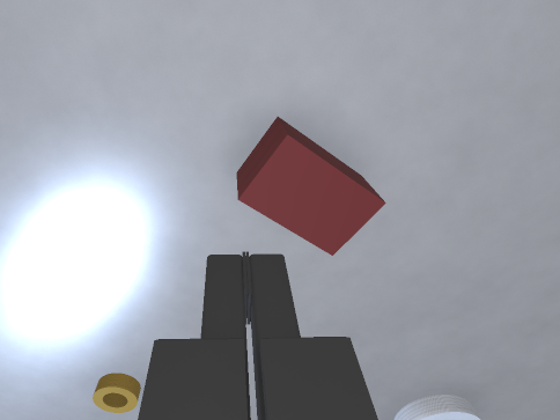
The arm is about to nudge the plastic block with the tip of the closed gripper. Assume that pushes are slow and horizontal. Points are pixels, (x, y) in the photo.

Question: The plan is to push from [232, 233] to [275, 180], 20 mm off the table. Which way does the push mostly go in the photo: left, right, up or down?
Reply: up

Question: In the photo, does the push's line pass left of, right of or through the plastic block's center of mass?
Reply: Left of it

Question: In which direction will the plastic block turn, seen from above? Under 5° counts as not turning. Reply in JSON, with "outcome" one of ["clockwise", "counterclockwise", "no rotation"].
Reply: {"outcome": "clockwise"}
